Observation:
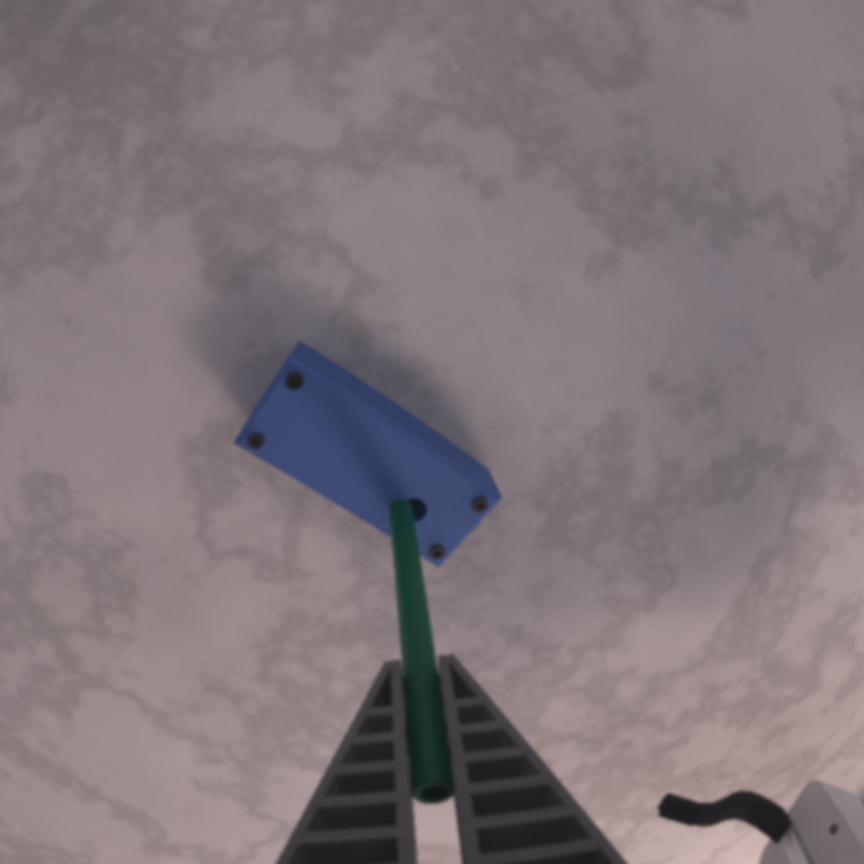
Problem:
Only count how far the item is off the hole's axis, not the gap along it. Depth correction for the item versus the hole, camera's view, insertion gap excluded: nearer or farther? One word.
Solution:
farther
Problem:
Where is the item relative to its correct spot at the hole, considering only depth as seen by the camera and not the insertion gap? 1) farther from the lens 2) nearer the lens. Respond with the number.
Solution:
2
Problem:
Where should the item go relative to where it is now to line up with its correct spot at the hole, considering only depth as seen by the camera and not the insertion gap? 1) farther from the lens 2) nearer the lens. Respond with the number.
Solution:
1
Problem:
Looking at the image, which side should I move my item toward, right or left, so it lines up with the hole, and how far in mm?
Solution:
Right, 4 mm
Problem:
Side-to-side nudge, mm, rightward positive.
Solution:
4 mm
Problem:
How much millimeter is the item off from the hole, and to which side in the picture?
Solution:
4 mm to the left
